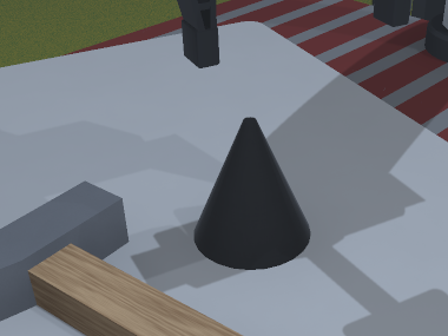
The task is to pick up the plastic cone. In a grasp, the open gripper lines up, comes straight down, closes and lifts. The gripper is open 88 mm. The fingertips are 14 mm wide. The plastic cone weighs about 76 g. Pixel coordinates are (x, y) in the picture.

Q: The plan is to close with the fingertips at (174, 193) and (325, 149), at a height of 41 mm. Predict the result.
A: It's held firmly, and lifts cleanly.
